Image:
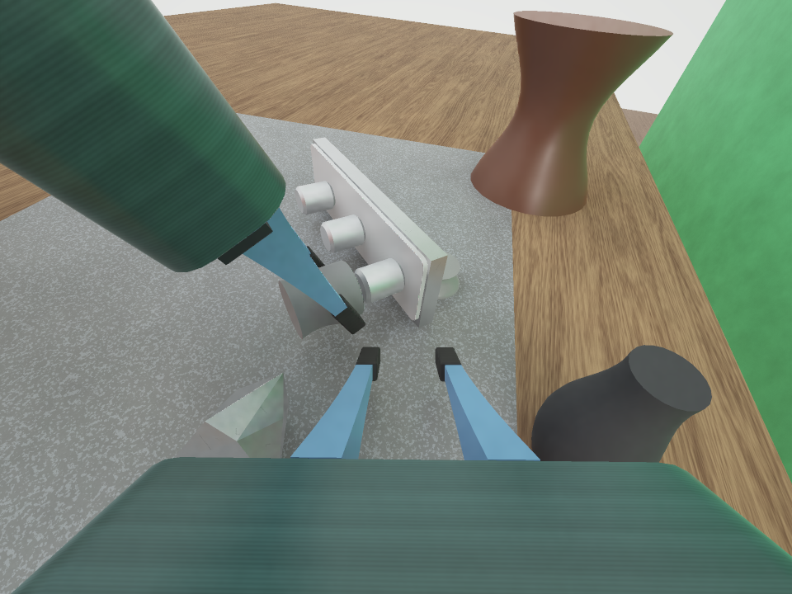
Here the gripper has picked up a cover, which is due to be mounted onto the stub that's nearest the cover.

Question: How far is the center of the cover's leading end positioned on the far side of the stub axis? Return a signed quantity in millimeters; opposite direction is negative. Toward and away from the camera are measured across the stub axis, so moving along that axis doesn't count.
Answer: -5.5

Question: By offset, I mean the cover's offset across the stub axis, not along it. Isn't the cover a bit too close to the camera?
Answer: Yes

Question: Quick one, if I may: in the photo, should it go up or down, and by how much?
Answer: Down, 1.5 mm

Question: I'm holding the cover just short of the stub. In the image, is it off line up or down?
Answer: up

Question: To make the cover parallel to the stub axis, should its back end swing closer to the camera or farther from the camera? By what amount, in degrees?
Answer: 0.6° farther
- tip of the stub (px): [359, 287]
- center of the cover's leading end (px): [350, 287]
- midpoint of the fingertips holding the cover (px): [338, 298]
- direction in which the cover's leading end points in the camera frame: [0.85, -0.35, 0.40]
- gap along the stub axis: 6.4 mm
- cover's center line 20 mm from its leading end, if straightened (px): [315, 300]
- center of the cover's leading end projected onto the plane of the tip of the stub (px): [361, 283]
